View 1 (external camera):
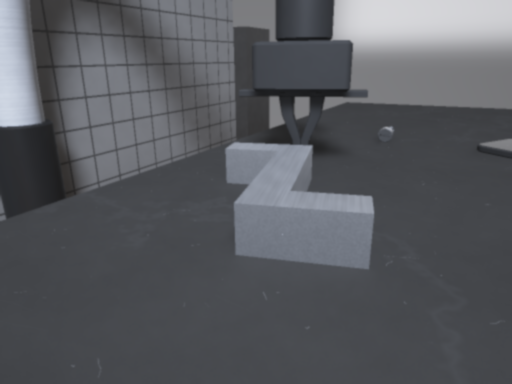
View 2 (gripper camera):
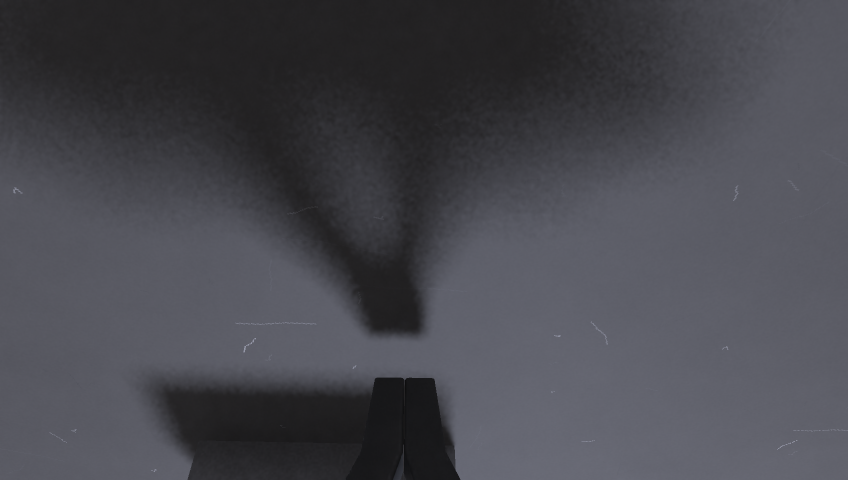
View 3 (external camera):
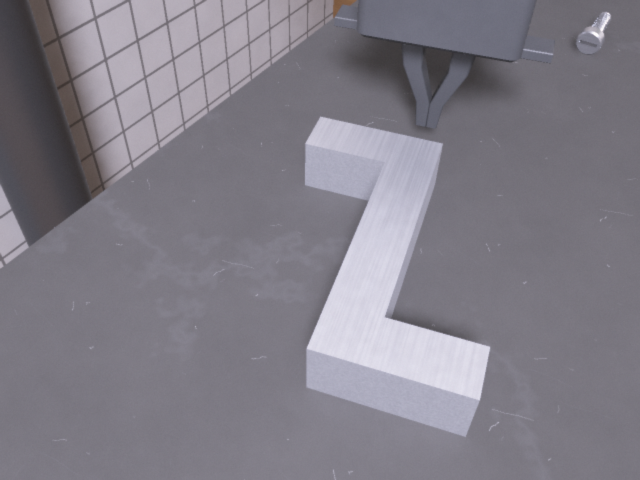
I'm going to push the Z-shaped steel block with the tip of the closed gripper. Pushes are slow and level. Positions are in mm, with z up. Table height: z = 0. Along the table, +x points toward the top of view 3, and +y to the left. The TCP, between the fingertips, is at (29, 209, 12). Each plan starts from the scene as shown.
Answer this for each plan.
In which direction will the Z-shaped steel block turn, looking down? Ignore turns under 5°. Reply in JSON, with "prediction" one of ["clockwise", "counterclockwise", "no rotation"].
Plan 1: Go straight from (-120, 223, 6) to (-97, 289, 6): {"prediction": "clockwise"}
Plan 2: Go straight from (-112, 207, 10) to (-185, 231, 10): {"prediction": "clockwise"}
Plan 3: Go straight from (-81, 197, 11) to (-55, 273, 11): {"prediction": "counterclockwise"}
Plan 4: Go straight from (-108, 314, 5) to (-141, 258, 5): {"prediction": "counterclockwise"}
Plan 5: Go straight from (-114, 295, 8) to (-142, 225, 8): {"prediction": "counterclockwise"}
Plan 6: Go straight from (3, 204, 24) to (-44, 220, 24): {"prediction": "no rotation"}
